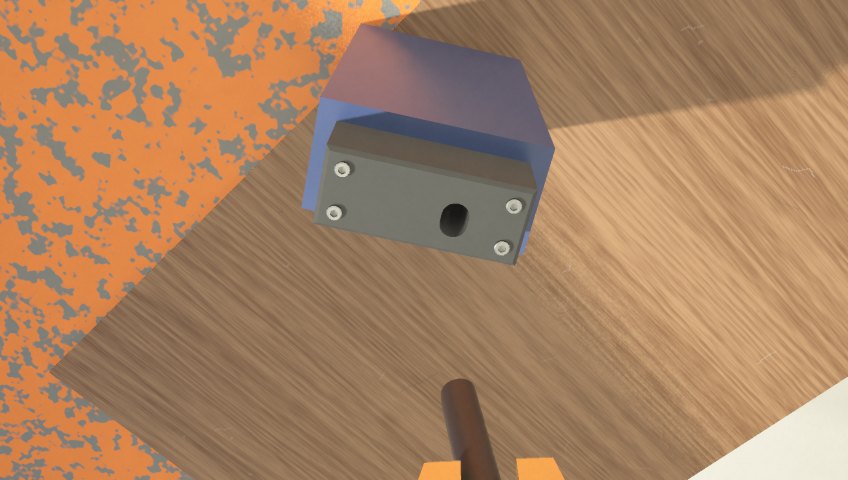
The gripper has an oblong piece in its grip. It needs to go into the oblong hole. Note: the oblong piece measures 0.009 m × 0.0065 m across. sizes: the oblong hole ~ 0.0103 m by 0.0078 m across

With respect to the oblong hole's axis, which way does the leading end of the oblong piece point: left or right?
left
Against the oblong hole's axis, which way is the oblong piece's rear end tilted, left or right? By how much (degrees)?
right, 8°
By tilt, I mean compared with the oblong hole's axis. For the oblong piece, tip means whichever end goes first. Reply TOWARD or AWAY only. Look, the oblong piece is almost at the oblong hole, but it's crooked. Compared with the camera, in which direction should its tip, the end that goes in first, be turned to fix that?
AWAY
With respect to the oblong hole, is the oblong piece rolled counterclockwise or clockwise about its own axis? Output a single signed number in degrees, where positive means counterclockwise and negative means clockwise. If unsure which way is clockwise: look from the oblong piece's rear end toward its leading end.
17
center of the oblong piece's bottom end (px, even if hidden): (458, 396)
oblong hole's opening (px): (454, 220)
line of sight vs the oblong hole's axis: 24°
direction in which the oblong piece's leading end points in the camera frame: [-0.12, -0.46, 0.88]
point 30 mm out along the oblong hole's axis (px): (455, 269)
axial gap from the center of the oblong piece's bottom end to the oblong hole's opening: 81.0 mm
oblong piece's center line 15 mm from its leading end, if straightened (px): (459, 450)
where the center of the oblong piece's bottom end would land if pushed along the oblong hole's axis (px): (454, 221)
